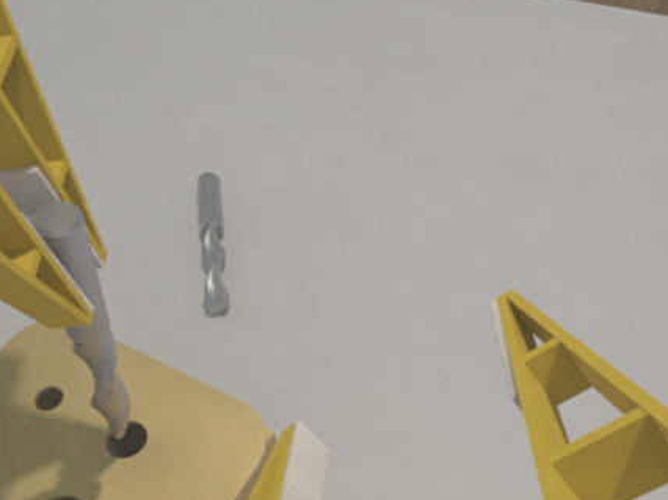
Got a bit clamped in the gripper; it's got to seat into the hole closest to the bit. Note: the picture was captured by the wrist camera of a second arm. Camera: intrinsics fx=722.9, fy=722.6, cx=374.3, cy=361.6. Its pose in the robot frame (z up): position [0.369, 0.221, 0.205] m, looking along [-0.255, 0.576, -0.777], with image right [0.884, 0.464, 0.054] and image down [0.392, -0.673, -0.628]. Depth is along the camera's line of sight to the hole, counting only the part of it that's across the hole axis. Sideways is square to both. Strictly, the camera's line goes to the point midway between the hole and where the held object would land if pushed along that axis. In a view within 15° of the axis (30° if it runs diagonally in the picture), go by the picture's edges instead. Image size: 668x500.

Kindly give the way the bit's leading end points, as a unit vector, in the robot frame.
[-0.11, 0.02, -0.99]
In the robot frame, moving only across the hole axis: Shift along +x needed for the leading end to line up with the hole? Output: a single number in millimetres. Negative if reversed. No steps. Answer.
1
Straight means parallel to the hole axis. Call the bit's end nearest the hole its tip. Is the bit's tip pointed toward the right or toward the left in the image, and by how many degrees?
Toward the left, 7.5°
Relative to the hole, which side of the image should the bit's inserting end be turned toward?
Right
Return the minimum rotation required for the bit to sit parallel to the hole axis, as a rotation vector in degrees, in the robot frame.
[5, -6, -1]
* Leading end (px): (116, 423)
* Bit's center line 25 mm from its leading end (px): (101, 372)
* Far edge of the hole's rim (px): (117, 424)
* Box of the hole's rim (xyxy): [104, 420, 147, 458]
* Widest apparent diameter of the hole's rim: 44 px
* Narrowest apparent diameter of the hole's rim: 35 px
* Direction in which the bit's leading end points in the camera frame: [-0.14, 0.57, 0.81]
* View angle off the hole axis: 32.6 deg
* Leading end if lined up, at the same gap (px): (118, 426)
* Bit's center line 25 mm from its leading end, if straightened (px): (86, 374)
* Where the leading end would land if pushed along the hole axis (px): (124, 436)
